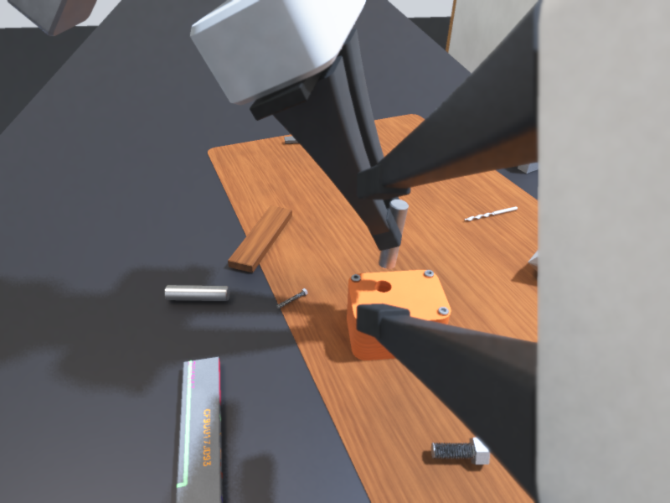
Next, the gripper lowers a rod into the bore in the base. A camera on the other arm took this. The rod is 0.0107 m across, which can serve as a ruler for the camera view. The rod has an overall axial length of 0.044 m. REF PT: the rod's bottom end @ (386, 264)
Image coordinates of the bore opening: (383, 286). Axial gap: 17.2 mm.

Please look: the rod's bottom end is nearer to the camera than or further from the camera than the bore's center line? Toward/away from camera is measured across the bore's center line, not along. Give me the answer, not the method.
further
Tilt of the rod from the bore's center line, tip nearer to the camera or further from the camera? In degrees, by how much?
3 degrees nearer
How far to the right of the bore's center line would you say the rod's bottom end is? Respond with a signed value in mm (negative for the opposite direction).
1
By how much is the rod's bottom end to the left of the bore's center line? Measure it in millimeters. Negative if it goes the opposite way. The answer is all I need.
-1
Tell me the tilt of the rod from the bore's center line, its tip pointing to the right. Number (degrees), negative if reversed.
-5
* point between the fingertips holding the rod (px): (392, 231)
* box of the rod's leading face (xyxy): [379, 259, 394, 269]
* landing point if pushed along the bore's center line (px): (384, 284)
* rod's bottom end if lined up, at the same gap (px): (385, 266)
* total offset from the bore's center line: 2 mm
